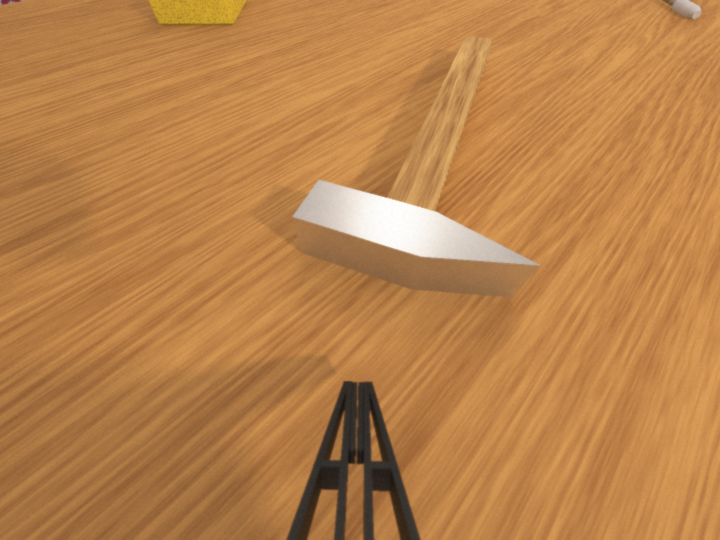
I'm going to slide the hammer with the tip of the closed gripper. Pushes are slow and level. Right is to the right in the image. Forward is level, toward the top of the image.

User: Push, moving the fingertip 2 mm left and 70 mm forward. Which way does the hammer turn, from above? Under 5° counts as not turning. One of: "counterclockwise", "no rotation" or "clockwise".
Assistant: clockwise

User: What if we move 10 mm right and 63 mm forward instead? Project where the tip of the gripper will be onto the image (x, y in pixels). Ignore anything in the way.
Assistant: [381, 233]

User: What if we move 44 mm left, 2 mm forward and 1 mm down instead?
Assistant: [217, 381]

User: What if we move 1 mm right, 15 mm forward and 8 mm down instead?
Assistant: [360, 348]
